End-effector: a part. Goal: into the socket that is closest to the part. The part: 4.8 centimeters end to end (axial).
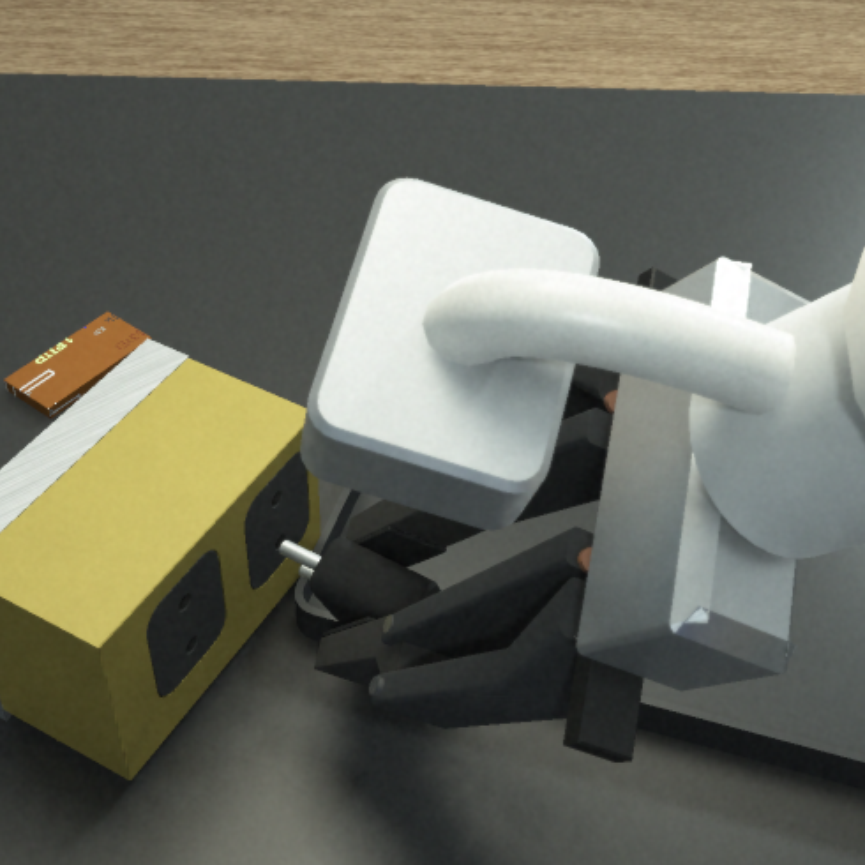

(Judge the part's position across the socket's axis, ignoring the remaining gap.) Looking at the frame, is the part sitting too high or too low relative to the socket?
Too low
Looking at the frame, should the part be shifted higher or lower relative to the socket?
Higher
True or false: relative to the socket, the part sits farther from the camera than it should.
False
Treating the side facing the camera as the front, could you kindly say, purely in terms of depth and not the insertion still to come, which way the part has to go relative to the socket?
Toward the back
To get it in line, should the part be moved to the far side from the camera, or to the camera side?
To the far side from the camera, 4.4 mm.
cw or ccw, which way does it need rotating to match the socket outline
cw
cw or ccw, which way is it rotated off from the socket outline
ccw
